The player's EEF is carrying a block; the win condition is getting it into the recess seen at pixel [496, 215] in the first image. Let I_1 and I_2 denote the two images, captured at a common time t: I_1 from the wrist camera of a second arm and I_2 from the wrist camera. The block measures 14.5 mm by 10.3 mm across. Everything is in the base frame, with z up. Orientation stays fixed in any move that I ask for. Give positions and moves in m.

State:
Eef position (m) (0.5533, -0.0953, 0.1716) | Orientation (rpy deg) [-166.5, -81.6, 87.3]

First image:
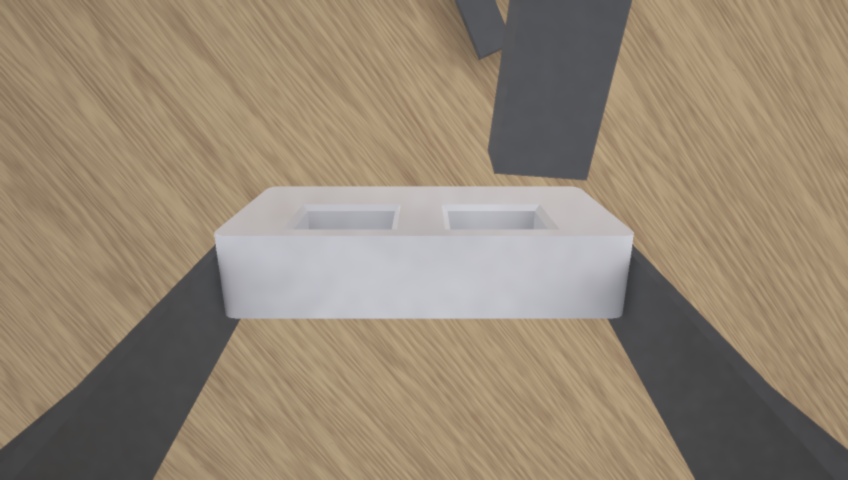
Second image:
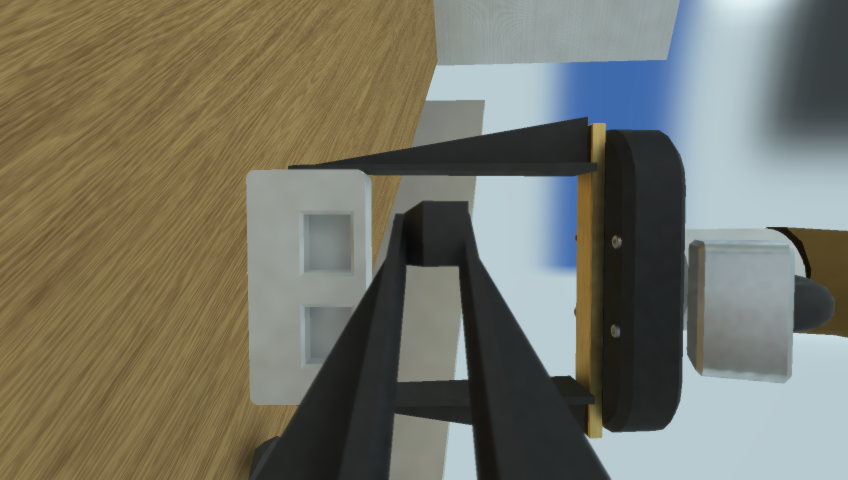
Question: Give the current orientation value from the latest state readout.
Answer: [-166.5, -81.6, 87.3]
